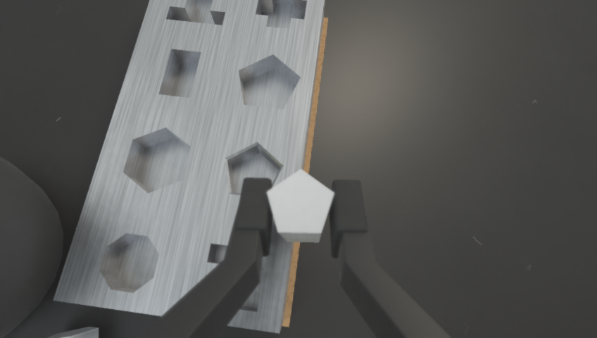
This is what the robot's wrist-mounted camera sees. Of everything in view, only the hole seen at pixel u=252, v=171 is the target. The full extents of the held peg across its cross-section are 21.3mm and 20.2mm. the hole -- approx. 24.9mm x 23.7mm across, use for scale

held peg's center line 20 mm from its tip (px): (301, 212)
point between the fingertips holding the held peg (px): (301, 194)
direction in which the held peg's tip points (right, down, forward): [0.04, 0.29, 0.96]
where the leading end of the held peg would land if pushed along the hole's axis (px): (303, 221)

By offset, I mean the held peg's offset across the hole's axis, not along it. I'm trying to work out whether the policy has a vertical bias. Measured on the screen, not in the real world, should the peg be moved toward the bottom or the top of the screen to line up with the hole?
Top

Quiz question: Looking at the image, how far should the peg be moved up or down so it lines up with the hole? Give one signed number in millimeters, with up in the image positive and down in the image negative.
+22.6 mm

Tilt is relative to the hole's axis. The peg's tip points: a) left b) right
b

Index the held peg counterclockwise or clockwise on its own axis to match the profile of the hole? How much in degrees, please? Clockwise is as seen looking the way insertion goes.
6 deg clockwise

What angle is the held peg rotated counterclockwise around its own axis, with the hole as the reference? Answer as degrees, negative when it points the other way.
6

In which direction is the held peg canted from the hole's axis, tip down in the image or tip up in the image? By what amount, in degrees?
0 deg
